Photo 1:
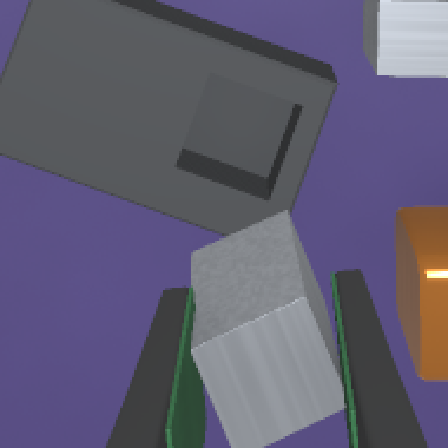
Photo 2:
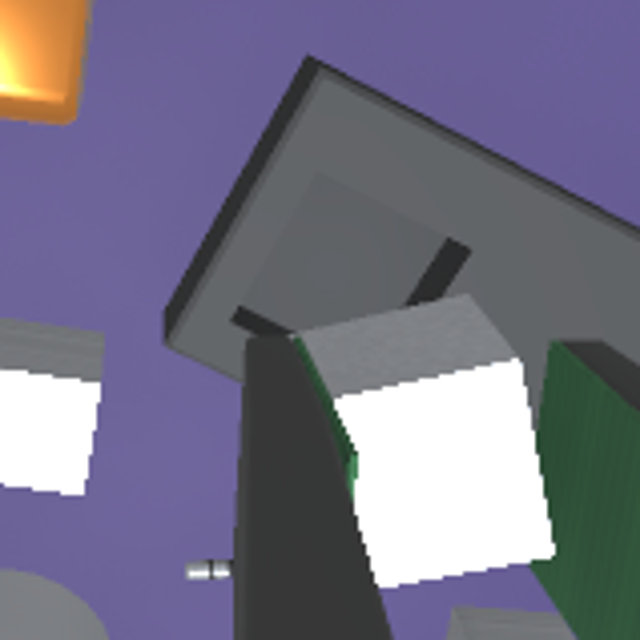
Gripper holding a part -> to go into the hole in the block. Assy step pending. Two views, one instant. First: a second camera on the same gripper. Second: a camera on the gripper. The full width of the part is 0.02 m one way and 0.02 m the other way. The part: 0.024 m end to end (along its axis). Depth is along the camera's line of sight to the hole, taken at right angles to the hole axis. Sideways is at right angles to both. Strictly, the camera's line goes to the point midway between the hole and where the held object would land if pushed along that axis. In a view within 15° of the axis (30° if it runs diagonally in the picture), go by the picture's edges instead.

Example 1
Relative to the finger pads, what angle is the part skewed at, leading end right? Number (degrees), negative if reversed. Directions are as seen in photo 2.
5
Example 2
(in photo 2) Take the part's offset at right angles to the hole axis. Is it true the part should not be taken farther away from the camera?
No
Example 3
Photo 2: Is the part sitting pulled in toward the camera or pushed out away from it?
Pulled in toward the camera, 6 mm.
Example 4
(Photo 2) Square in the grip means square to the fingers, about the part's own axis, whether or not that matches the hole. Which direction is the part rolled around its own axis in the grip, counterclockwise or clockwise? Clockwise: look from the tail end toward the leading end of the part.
Counterclockwise
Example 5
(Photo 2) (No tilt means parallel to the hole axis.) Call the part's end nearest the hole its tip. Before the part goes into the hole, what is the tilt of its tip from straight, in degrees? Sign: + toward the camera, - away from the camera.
-5°
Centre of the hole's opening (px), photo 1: (239, 136)
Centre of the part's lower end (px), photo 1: (258, 276)
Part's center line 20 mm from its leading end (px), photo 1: (268, 356)
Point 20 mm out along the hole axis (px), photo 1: (238, 170)
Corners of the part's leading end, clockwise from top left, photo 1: (191, 252), (287, 209), (324, 300), (230, 344)
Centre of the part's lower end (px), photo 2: (392, 398)
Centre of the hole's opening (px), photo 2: (348, 286)
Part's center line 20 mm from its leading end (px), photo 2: (420, 464)
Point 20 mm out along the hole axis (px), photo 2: (370, 329)
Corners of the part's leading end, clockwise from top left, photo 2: (285, 335), (467, 293), (499, 460), (322, 496)
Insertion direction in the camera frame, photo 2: [0.07, -0.38, 0.92]
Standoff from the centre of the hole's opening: 56 mm
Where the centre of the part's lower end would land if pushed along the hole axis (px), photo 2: (324, 259)
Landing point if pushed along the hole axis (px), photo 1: (255, 150)
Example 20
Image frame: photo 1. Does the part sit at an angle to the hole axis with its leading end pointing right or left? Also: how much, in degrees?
Left, 4 degrees
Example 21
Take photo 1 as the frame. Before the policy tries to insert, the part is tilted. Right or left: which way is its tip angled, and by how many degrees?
Left, 4 degrees
